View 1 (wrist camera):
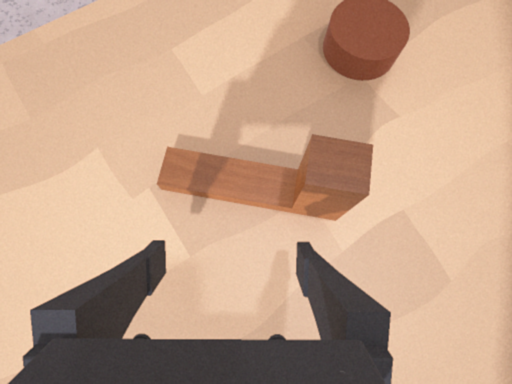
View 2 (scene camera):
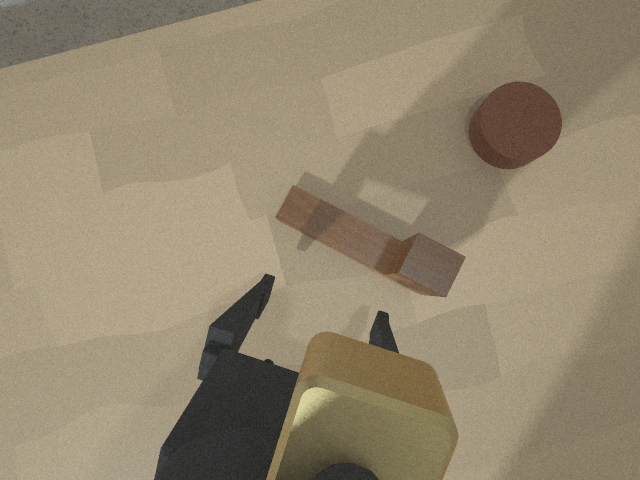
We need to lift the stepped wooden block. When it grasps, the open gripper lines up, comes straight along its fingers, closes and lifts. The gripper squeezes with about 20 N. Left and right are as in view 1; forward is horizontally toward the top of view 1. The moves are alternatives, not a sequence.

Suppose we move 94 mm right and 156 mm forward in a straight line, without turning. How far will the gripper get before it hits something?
About 25 mm

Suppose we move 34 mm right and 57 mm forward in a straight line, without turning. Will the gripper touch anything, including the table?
Yes

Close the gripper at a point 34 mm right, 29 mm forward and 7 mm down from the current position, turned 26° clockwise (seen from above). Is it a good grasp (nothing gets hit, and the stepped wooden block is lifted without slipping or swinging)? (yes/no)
no

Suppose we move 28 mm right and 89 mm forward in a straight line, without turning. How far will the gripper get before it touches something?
About 24 mm

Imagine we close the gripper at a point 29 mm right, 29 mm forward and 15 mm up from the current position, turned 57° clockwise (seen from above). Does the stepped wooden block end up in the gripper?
No.

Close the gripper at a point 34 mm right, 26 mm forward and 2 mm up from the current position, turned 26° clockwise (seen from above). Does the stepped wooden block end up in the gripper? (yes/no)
no

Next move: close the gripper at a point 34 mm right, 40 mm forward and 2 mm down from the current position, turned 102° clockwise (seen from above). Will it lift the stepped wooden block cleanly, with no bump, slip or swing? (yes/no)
yes

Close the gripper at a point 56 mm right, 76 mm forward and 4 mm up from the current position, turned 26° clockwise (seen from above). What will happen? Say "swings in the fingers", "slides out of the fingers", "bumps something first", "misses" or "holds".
slides out of the fingers

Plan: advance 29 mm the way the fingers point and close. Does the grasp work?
No.

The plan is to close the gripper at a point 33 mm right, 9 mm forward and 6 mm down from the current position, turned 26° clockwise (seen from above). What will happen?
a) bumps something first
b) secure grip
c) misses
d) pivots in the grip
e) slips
c

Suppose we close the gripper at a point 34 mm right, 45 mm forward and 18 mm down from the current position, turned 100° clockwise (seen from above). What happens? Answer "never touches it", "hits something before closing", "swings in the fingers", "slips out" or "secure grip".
secure grip

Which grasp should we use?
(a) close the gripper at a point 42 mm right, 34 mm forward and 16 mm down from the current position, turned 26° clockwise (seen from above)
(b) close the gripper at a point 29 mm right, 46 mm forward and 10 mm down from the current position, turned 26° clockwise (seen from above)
(a)
